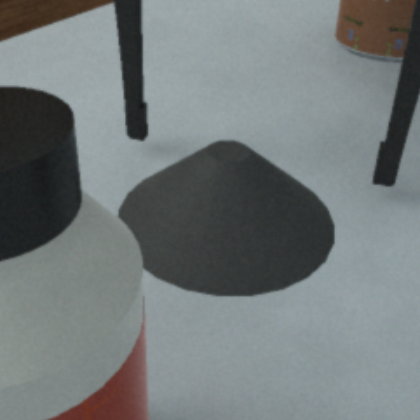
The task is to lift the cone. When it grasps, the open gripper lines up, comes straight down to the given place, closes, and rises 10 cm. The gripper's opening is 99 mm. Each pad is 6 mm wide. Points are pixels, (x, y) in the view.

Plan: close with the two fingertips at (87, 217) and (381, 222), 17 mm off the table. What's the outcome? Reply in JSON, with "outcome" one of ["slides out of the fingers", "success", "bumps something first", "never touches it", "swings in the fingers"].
{"outcome": "slides out of the fingers"}
